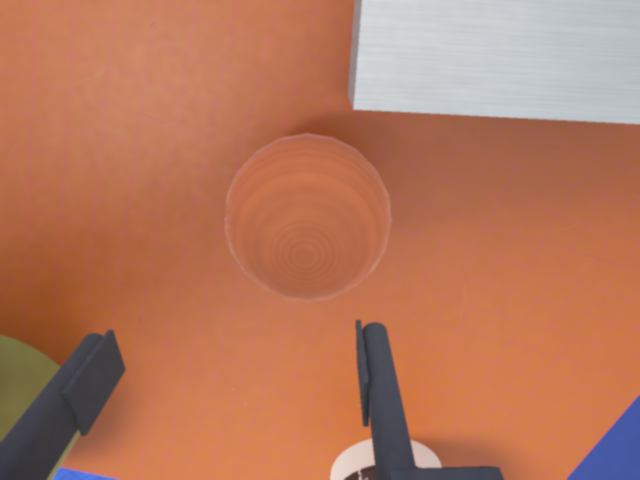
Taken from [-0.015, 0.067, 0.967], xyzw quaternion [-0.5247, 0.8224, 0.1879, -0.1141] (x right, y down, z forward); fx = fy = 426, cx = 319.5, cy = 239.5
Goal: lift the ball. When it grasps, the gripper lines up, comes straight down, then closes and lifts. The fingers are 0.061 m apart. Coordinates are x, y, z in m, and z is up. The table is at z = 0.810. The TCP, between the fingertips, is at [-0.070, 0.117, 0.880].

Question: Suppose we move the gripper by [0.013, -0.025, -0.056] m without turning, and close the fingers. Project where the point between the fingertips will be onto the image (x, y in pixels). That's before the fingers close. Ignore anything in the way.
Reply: [310, 190]

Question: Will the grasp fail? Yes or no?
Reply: No

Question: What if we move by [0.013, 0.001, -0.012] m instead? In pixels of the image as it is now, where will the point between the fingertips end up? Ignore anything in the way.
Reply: [218, 281]

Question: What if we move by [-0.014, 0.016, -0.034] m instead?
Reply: [235, 326]

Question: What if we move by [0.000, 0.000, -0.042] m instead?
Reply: [259, 265]
